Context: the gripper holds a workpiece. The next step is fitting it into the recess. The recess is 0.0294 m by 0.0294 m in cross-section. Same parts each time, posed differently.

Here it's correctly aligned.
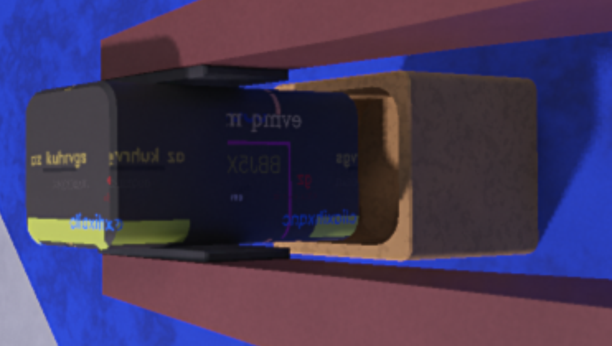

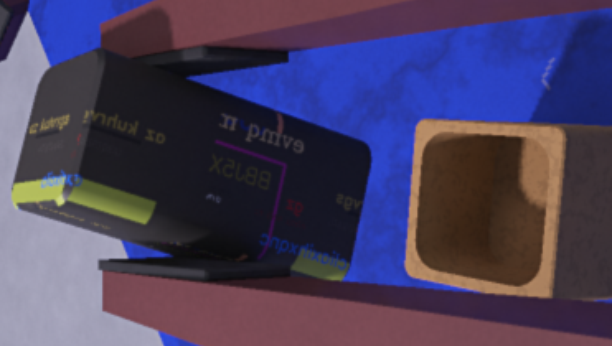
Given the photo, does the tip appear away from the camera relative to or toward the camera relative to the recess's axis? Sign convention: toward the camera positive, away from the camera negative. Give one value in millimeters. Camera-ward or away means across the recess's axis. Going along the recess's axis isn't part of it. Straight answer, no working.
+2
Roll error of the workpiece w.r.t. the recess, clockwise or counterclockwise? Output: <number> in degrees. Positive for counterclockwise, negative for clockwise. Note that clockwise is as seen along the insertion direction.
+7.4
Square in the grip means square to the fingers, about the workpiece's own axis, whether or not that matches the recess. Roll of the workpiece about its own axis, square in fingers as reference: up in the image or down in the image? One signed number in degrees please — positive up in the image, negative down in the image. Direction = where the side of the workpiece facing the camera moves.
+2.8
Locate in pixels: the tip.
(315, 216)
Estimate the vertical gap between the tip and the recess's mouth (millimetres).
45 mm
